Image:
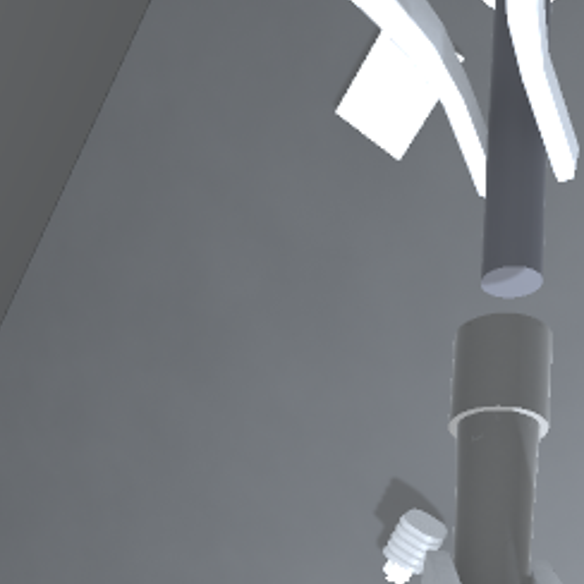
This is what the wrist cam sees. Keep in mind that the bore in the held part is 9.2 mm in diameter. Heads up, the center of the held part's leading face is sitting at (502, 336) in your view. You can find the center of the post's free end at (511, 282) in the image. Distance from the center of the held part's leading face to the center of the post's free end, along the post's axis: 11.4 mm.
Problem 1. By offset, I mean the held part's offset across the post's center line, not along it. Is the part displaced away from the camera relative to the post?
No
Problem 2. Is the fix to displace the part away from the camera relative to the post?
Yes
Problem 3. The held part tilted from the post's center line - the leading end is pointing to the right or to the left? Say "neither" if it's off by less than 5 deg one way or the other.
neither
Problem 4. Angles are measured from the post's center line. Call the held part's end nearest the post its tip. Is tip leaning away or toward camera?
away
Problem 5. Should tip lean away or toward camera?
toward
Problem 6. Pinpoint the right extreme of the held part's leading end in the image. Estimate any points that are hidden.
(551, 335)
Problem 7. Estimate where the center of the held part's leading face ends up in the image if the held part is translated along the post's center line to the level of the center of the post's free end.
(505, 262)
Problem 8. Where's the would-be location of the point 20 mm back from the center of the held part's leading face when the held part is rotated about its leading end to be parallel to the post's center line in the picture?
(496, 473)
